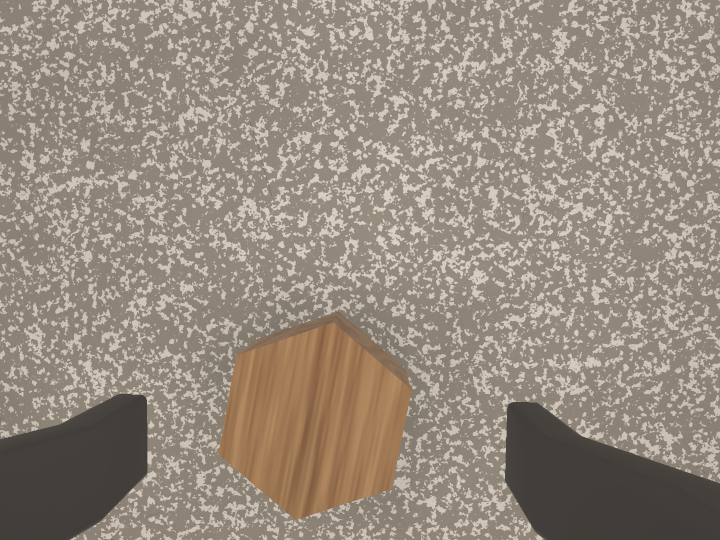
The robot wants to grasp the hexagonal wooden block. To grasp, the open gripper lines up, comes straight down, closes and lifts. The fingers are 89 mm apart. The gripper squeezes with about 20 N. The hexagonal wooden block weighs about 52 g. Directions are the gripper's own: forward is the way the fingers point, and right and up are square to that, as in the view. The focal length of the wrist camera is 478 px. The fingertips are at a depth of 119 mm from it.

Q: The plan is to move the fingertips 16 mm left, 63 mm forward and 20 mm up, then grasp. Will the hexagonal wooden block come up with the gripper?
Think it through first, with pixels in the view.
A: Open fingertips: (180, 318) and (415, 322)
Their height above the table: 8 mm
Way in: clear.
The fingers overlap it by 20 mm from their tips.
They meet a corner or a slope.
That's too steep for friction to hold.
Answer: No.

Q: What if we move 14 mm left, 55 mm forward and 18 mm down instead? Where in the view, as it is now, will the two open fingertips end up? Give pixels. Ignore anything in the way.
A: (178, 424) and (421, 429)

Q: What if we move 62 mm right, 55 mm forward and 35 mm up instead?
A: (389, 281) and (639, 285)

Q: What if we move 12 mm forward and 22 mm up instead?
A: (167, 339) and (495, 345)

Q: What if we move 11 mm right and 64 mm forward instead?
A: (252, 370) and (486, 375)

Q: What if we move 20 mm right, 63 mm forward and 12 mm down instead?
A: (277, 402) and (511, 407)

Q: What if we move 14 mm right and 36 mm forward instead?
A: (241, 393) and (518, 398)
